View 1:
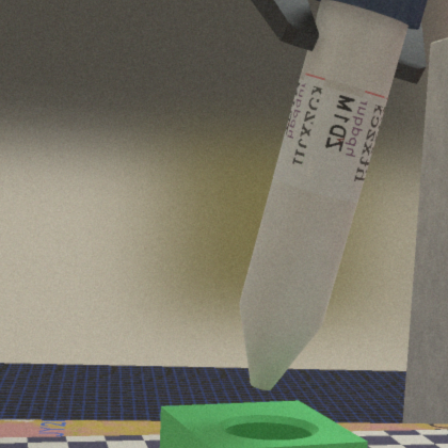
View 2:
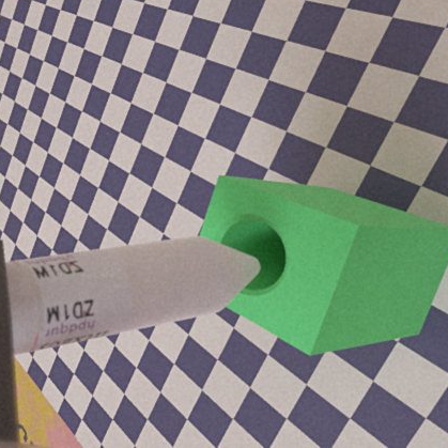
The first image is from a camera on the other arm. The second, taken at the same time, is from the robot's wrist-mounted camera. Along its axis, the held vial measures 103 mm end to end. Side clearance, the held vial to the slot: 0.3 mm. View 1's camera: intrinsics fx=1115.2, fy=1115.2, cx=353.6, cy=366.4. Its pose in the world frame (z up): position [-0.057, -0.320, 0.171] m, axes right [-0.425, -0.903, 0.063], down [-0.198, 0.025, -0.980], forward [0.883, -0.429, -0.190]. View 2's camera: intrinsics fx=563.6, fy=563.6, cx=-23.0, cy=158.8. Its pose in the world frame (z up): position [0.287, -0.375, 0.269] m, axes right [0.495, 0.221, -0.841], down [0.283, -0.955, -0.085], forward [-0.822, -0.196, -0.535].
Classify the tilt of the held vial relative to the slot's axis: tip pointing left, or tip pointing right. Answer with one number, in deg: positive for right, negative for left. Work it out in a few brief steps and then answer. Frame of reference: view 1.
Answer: Tip at [260, 386]
50 mm back along its center line: [314, 194]
If it were straight, that would be at [270, 186]
The difference has a component of 44.2 px right
At about 4.12 px/mm, that's 44.2 / 4.12 = 10.7 mm
Its rear end leans asin(10.7 / 50) = 12° that way, so its tip points left
So: -12
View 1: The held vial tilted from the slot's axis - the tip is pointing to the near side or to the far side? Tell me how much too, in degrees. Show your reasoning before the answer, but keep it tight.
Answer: If it were straight, the held vial would be seen about 78° from end-on
It's seen about 75° from end-on
Its rear end leans 78 - 75 = 3° to the near side, so its tip points to the far side
So: 3° to the far side
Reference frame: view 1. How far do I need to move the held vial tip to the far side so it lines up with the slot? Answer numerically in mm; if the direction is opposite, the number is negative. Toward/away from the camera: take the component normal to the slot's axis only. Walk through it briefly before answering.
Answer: View 1: tip at [260, 386], slot at [268, 427]
View 2: tip at [252, 265], slot at [248, 254]
Let g be the gap along the axis, d the offset away from view 1's camera, and s the offset to the right in view 1
s ≈ -2.4 mm
In view 1 it looks 10.1 mm out along the axis: 0.97 g + 0.25 d = 10.1
In view 2 it looks 3.2 mm across the axis (down is positive): 0.72 d + 0.69 s = 3.2
Solving: g = 8.7 mm, d = 6.7 mm
So: -6.7
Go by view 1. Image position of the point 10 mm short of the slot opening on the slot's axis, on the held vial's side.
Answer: [270, 387]
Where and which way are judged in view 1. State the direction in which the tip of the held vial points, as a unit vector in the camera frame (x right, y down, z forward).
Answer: [-0.28, 0.94, 0.22]
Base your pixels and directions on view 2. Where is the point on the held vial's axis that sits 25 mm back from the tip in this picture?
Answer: [185, 277]
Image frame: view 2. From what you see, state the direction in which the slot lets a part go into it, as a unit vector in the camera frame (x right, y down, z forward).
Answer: [0.84, 0.08, 0.53]
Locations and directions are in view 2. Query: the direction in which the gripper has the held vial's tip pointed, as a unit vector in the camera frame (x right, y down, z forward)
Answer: [0.92, -0.05, 0.38]
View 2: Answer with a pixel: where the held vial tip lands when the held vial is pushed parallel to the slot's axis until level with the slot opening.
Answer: [269, 265]
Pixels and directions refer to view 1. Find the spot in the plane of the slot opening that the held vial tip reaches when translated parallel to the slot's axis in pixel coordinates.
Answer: [259, 420]
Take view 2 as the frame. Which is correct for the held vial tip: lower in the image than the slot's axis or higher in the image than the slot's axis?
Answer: Lower
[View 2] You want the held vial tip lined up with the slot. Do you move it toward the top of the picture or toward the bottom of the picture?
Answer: Up
